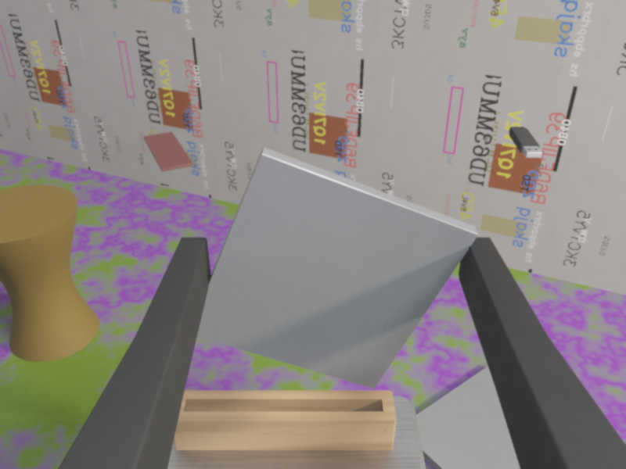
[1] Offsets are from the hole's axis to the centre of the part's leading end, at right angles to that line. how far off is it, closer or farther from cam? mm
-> farther, 7.2 mm
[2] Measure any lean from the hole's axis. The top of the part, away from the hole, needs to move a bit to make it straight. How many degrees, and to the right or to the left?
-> 23° to the left
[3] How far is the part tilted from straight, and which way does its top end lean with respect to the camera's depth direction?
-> 2 degrees, top end toward the camera
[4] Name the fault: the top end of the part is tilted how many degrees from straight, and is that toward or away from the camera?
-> 2 degrees toward the camera
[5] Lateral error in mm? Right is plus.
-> 0.8 mm
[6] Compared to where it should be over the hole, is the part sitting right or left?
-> right
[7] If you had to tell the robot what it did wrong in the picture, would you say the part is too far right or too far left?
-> I'd say it's too far right.
